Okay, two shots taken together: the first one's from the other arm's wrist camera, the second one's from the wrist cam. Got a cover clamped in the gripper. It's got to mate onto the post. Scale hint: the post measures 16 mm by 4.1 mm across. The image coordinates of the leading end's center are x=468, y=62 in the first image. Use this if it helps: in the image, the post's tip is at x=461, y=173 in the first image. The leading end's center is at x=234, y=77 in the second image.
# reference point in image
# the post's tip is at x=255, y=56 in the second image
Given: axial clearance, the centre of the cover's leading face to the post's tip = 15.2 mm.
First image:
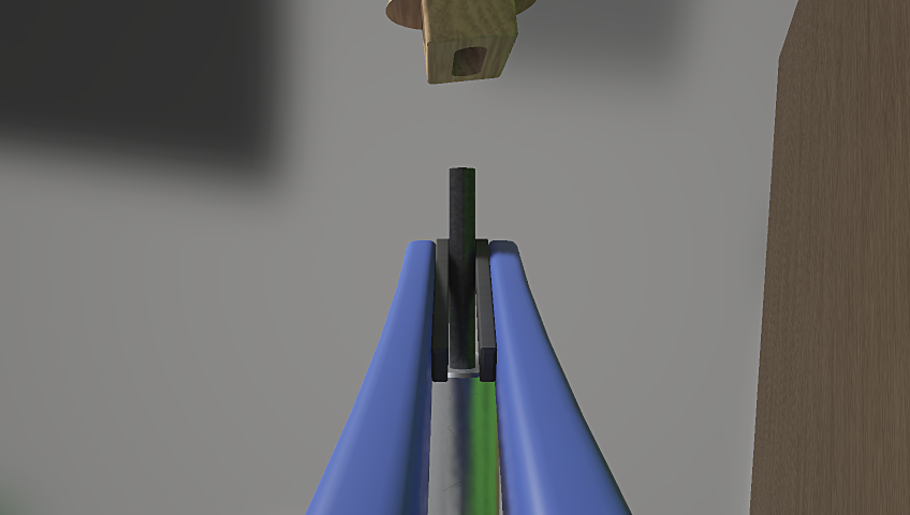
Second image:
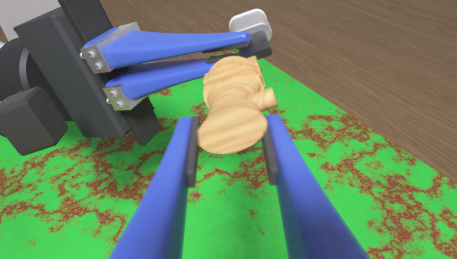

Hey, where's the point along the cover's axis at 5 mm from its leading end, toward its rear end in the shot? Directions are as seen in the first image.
x=464, y=29

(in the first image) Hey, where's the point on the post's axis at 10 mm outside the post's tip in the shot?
x=461, y=112

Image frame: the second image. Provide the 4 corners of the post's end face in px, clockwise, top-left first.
x=238, y=57, x=270, y=46, x=273, y=54, x=241, y=65

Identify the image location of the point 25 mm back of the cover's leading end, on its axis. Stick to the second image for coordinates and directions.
x=233, y=96

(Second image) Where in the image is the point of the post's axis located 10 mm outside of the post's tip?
x=257, y=63

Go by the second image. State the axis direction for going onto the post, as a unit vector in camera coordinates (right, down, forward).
[-0.01, -0.51, 0.86]

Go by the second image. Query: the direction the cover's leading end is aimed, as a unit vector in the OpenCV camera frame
[0.03, -0.42, 0.91]

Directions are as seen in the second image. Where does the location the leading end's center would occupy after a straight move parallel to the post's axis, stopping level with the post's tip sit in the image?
x=233, y=65

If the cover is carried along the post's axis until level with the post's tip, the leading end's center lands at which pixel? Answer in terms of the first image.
x=468, y=164

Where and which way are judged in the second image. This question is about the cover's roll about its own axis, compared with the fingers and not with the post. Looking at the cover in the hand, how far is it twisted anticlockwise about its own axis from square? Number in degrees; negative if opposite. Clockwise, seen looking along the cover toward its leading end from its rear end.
20

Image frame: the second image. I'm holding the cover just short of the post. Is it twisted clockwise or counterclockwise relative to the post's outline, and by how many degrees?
Counterclockwise, 2 degrees.

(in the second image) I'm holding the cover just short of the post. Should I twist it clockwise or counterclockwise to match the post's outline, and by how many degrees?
Clockwise, 2 degrees.

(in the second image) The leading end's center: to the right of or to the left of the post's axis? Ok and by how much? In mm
Left, 11.3 mm

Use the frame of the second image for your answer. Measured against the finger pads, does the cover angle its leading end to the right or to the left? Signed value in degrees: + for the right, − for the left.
3

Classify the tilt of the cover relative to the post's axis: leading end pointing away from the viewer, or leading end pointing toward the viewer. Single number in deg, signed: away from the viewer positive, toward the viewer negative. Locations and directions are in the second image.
6

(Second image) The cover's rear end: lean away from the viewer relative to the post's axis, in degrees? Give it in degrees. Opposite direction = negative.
-6

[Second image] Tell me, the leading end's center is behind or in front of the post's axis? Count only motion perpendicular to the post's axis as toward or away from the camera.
Behind

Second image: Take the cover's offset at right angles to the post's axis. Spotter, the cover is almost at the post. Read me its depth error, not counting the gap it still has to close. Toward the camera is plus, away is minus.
-2.7 mm

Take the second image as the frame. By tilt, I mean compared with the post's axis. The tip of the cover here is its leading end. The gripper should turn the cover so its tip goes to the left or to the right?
So the tip goes to the left.

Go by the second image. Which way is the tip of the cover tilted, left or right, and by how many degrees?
Right, 2 degrees
